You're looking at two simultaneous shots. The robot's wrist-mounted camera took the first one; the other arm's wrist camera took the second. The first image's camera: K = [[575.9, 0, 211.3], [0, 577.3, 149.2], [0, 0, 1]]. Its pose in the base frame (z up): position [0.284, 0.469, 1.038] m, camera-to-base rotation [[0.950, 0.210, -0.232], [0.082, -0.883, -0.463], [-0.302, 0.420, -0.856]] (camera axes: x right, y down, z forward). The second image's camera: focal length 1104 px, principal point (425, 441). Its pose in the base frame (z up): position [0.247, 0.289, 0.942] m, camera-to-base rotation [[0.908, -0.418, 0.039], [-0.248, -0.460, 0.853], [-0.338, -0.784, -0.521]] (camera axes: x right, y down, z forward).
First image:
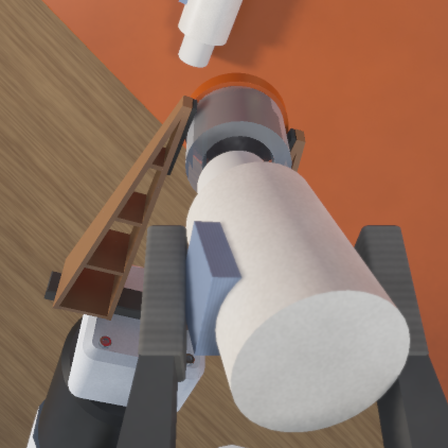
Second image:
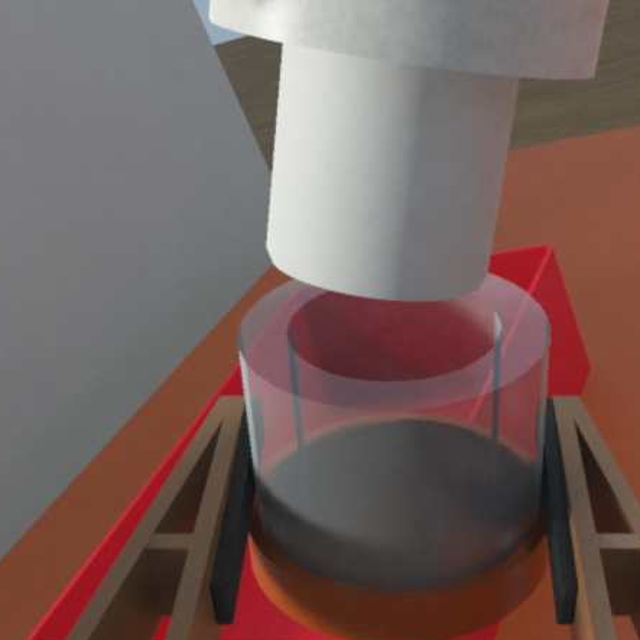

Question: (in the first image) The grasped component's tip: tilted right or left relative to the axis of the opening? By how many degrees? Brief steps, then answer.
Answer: Tip at (233, 182)
50 mm back along its center line: (290, 301)
If it were straight, that would be at (241, 326)
The difference has a component of 50.8 px right
At about 4.85 px/mm, that's 50.8 / 4.85 = 10.5 mm
Its tail end leans asin(10.5 / 50) = 12° that way, so its tip points left
Answer: 12 degrees left
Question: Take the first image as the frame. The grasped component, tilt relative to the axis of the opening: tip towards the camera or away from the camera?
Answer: away
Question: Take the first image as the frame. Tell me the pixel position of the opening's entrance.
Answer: (238, 167)
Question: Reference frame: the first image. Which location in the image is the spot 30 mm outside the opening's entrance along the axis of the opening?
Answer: (243, 237)
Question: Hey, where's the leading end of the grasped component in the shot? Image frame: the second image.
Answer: (376, 268)
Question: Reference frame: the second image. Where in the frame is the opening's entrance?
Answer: (394, 326)
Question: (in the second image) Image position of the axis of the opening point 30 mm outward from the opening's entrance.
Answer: (383, 10)
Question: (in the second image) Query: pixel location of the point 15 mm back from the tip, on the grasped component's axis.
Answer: (396, 106)
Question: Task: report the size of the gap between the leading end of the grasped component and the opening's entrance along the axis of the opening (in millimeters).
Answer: 6.8
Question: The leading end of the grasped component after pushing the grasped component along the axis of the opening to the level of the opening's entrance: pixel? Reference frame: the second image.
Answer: (379, 331)
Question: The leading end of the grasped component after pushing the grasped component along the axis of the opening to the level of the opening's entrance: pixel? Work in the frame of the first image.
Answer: (232, 168)
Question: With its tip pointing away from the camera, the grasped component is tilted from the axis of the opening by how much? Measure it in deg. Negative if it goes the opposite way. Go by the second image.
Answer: -10
